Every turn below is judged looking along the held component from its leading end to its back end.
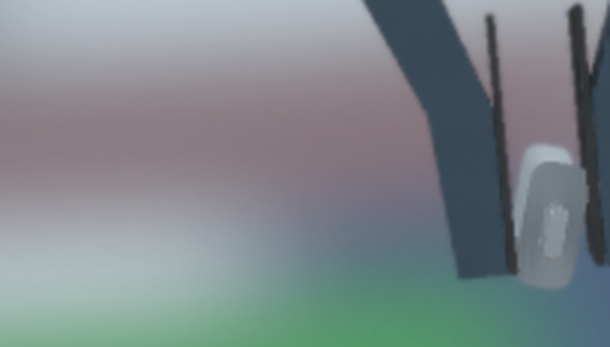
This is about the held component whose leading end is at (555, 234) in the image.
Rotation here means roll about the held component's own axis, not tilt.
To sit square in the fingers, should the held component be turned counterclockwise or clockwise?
counterclockwise
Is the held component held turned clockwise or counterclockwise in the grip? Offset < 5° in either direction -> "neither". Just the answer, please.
clockwise
